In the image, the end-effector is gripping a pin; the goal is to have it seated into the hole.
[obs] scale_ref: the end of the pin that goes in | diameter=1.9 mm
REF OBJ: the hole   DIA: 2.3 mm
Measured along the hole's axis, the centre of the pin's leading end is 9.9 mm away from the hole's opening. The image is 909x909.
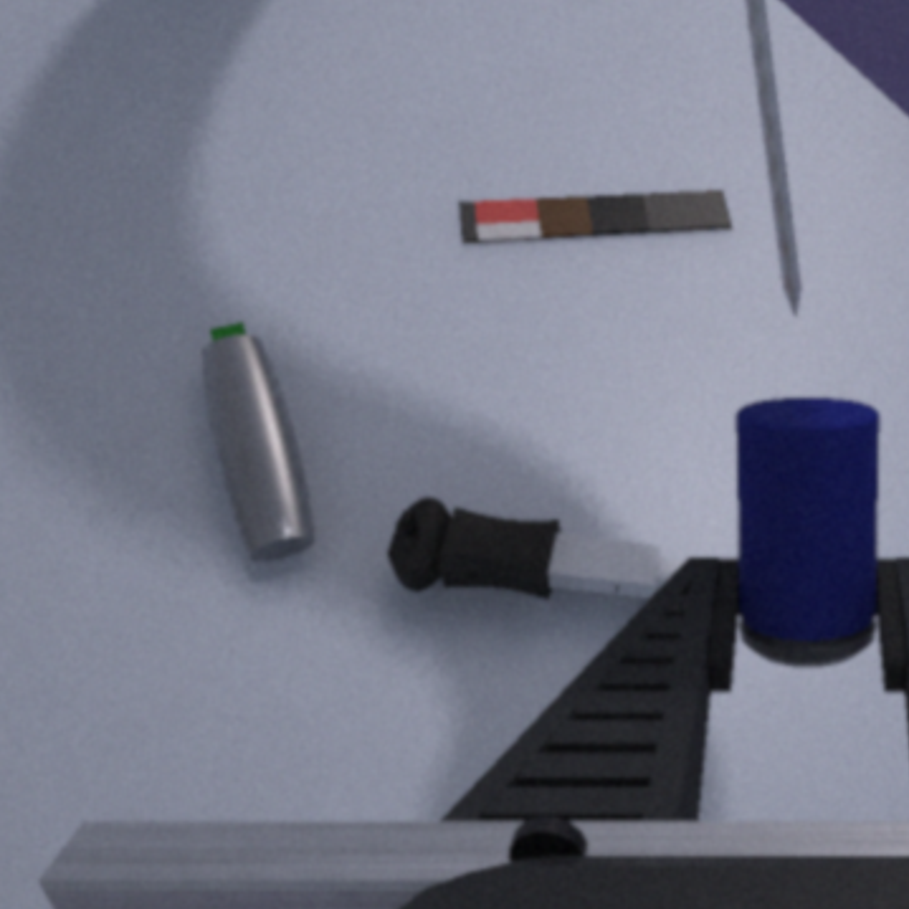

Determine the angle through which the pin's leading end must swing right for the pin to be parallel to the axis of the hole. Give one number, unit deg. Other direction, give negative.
-7
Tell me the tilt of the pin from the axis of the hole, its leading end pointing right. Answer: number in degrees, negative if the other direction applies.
7
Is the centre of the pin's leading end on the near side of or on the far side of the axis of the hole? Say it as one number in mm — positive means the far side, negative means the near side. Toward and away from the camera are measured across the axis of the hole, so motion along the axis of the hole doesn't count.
0
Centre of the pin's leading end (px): (795, 316)
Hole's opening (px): (807, 410)
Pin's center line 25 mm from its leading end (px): (762, 60)
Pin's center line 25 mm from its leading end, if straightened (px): (795, 58)
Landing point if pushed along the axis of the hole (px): (796, 410)
